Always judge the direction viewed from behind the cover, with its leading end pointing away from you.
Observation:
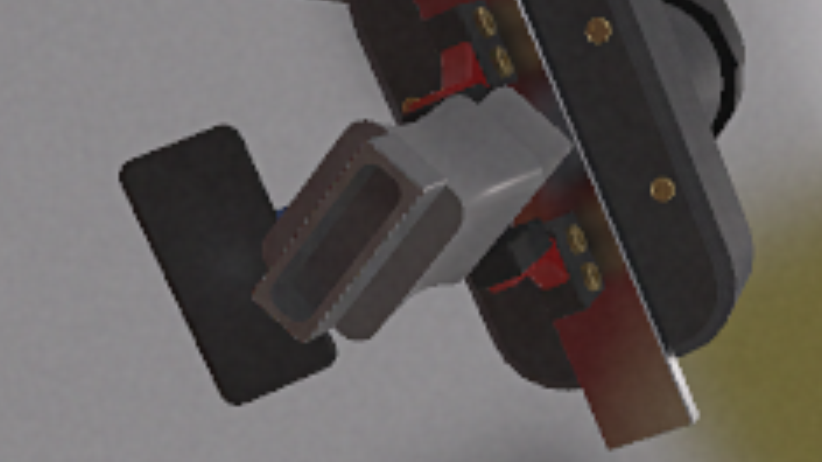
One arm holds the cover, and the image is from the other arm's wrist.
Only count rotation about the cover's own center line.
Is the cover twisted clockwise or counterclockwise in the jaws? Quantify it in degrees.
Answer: clockwise, 28 degrees

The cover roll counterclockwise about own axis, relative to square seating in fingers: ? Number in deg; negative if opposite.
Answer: -28
